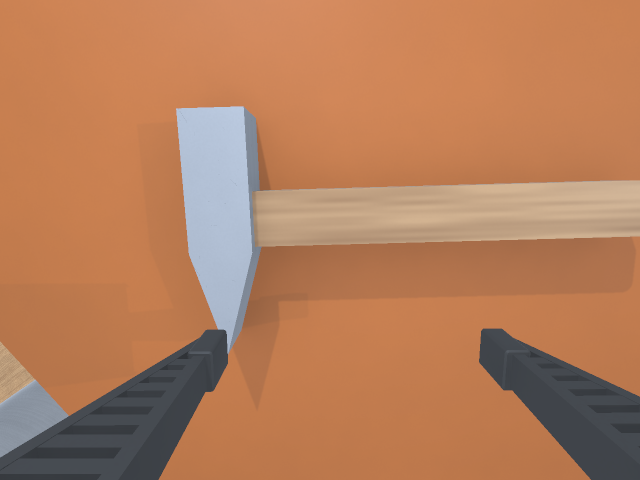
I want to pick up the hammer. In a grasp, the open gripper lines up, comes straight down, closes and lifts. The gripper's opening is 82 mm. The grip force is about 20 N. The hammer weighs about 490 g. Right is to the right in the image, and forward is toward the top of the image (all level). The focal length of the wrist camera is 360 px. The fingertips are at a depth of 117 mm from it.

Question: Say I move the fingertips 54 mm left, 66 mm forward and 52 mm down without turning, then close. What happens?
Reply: It's held firmly, and lifts cleanly.

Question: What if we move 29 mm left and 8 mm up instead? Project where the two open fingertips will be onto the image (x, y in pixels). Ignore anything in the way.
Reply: (126, 358) and (395, 357)

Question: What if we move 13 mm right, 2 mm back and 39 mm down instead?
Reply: (280, 310) and (470, 309)

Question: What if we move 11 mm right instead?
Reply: (261, 347) and (513, 345)

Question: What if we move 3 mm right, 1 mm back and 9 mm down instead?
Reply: (242, 339) and (476, 338)
